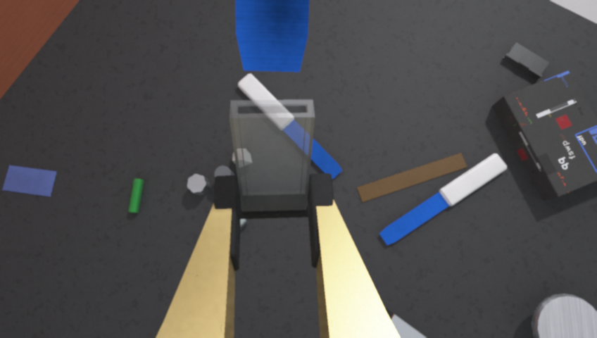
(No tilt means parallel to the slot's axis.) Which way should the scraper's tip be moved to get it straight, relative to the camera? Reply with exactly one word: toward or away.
away

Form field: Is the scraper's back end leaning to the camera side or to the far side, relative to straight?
The back end leans 33° to the far side.

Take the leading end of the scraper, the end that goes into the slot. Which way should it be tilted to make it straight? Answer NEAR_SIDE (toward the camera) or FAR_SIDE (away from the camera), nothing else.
FAR_SIDE
